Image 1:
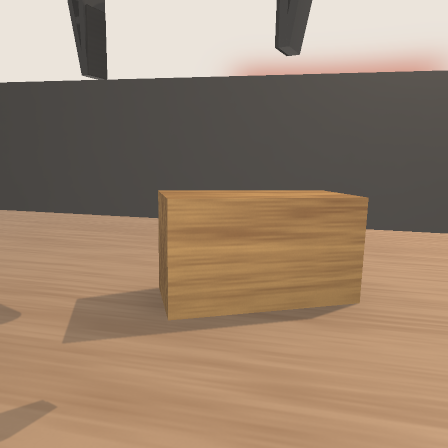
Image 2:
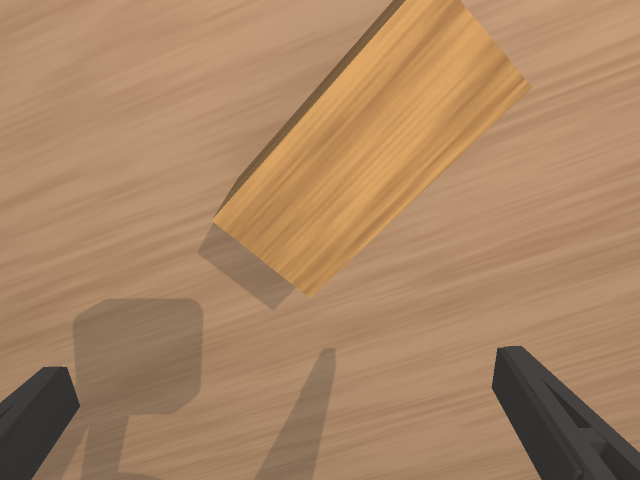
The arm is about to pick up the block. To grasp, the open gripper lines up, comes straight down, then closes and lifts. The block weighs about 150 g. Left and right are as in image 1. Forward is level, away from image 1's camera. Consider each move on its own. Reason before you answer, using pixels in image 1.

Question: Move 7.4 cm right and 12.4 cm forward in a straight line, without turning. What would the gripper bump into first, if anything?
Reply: Path of the gripper's tip: [176, 66] to [292, 109]
Height above the table: 11.3 cm to 11.3 cm
Nothing is in the way.
Answer: Nothing

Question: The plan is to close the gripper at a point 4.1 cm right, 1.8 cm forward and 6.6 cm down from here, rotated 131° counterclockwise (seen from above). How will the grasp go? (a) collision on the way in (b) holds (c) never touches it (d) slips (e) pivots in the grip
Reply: Open fingertips: [238, 200] and [296, 226]
Their height above the table: 4.7 cm
Way in: clear.
The fingers overlap it by 0.8 cm from their tips.
Width at the pads: 4.5 cm
Once gripped, the pads press on it head-on.
Weight: about 150 g
Center of mass: [256, 245], 0.1 cm horizontally from the middle of where it's gripped
The pads can hold that.
Answer: b

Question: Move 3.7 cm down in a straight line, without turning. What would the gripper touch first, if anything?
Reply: Path of the gripper's tip: [176, 66] to [176, 151]
Height above the table: 11.3 cm to 7.6 cm
Nothing is in the way.
Answer: Nothing

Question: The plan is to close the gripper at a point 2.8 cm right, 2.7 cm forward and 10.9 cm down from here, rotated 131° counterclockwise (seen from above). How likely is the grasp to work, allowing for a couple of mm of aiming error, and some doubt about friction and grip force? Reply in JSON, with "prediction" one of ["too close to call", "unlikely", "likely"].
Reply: Open fingertips: [216, 261] and [256, 320]
Their height above the table: 0.4 cm
Way in: clear.
The fingers overlap it by 5.2 cm from their tips.
Width at the pads: 4.5 cm
Once gripped, the pads press on it head-on.
Weight: about 150 g
Center of mass: [256, 245], 1.1 cm horizontally from the middle of where it's gripped
The pads can hold that.
Answer: {"prediction": "likely"}

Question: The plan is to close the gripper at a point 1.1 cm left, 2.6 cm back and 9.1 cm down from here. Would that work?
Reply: Open fingertips: [63, 264] and [247, 306]
Their height above the table: 2.2 cm
Way in: clear.
Between the pads: nothing. They close 0.9 cm to the side of it.
Answer: No.

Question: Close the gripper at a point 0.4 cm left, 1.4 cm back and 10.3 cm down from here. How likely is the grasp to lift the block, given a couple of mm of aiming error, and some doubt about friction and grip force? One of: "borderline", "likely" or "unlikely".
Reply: Open fingertips: [88, 281] and [263, 325]
Their height above the table: 1.0 cm
Way in: clear.
The fingers overlap it by 4.6 cm from their tips.
They only catch its edge, so the first finger pushes it aside.
Answer: unlikely

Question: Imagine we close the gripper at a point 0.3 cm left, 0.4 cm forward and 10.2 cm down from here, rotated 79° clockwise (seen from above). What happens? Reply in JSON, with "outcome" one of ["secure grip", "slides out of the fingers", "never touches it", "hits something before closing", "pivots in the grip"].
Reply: Open fingertips: [111, 323] and [206, 260]
Their height above the table: 1.1 cm
Way in: clear.
The fingers overlap it by 4.4 cm from their tips.
They meet a corner or a slope.
That's too steep for friction to hold.
Answer: {"outcome": "slides out of the fingers"}

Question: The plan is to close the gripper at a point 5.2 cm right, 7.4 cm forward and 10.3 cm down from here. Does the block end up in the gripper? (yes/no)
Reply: Open fingertips: [206, 244] and [338, 263]
Their height above the table: 1.1 cm
Way in: clear.
The fingers overlap it by 4.5 cm from their tips.
They only catch its edge, so the first finger pushes it aside.
Answer: no
